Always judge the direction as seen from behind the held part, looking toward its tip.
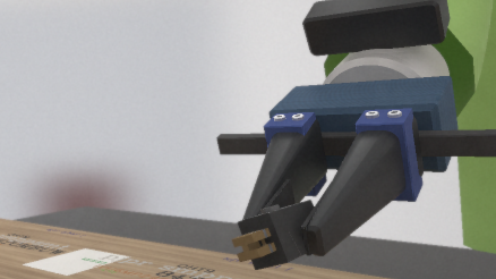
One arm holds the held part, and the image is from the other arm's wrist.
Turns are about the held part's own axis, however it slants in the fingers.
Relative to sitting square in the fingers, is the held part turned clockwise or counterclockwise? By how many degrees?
Clockwise, 19.6°
